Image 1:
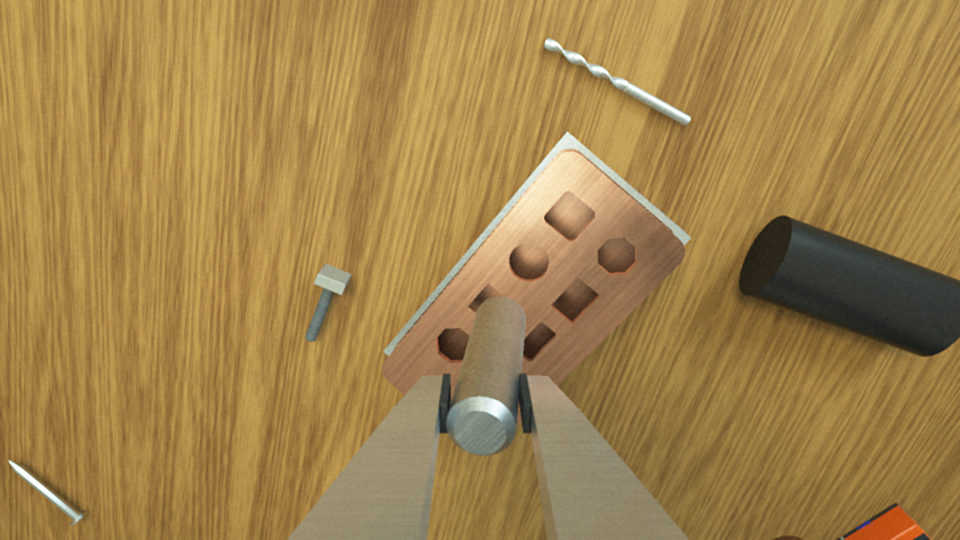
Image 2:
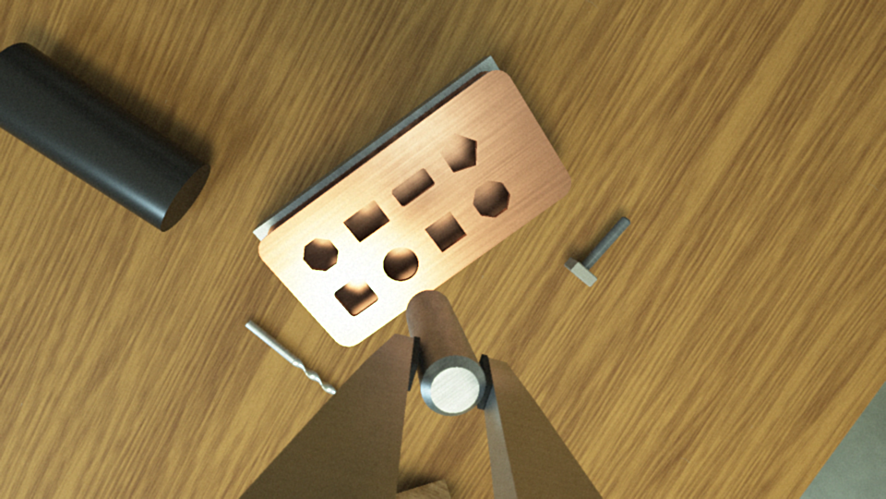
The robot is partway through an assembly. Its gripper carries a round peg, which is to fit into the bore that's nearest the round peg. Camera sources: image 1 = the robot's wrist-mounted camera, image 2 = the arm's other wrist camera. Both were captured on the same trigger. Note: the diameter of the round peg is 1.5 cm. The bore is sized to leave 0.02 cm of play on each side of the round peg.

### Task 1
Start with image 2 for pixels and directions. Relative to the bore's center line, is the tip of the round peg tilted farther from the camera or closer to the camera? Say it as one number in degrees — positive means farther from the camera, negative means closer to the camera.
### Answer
5.5
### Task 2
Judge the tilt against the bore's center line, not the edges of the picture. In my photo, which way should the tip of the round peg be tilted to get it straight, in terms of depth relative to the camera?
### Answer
Toward the camera
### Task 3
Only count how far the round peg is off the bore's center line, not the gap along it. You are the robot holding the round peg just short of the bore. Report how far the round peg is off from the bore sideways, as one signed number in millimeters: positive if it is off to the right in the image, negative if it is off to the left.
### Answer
+6 mm
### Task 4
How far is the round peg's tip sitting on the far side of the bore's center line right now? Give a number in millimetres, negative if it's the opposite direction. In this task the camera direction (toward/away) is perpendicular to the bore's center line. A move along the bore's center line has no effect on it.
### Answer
-1
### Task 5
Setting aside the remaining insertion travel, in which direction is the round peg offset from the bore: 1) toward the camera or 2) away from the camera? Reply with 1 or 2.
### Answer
1
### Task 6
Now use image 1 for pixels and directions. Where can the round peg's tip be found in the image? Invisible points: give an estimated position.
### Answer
x=501, y=316
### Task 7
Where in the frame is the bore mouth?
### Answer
x=528, y=262
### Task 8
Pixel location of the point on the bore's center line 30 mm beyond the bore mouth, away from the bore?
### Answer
x=522, y=285
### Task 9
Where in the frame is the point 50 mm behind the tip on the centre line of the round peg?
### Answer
x=482, y=415
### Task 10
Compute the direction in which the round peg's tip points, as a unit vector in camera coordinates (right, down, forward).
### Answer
[0.11, -0.36, 0.93]
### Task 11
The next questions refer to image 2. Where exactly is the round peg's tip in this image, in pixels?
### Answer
x=428, y=309
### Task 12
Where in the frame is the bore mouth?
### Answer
x=400, y=264
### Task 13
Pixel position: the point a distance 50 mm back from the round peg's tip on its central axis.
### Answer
x=450, y=378
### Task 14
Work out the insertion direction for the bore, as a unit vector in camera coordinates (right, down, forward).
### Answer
[-0.14, -0.30, 0.94]
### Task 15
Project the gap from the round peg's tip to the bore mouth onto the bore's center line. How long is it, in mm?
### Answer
51 mm
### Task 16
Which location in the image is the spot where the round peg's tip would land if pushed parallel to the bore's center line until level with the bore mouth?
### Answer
x=414, y=259
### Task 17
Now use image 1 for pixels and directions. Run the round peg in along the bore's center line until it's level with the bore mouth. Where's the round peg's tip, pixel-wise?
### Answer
x=515, y=270
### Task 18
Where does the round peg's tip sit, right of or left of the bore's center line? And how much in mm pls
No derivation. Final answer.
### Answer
Left, 4 mm
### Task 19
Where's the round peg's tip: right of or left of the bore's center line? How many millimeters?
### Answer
Left, 4 mm
